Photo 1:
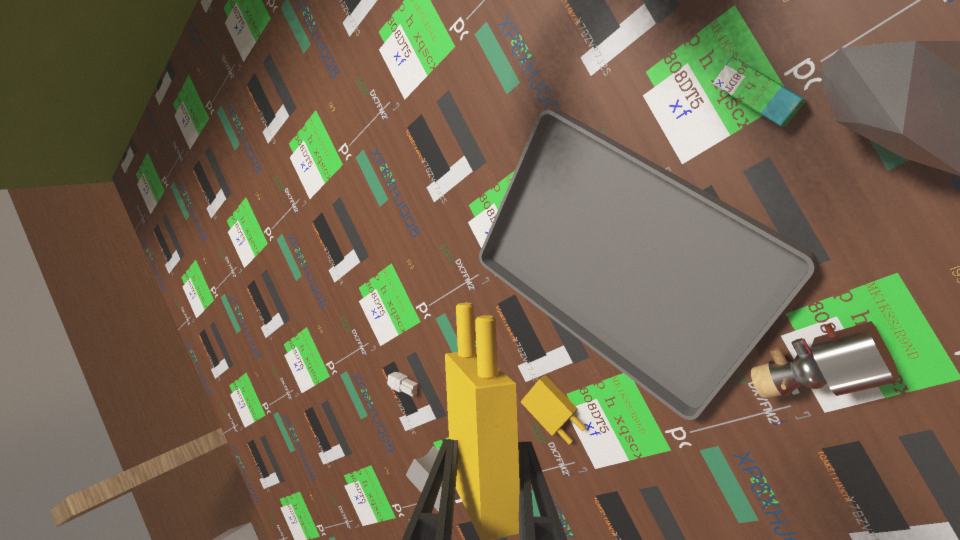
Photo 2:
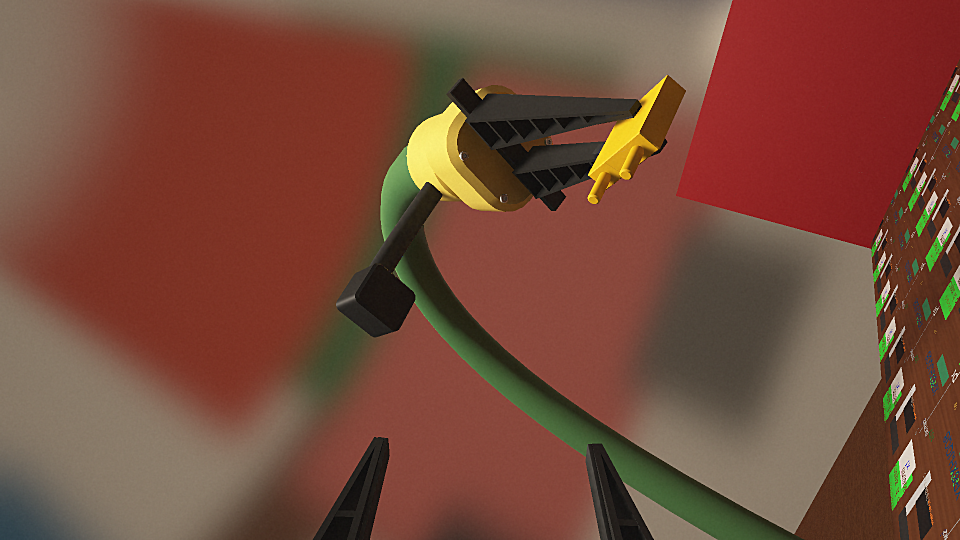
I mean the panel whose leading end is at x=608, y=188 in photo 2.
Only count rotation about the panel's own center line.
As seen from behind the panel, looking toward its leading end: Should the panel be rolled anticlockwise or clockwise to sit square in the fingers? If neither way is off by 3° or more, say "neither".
anticlockwise
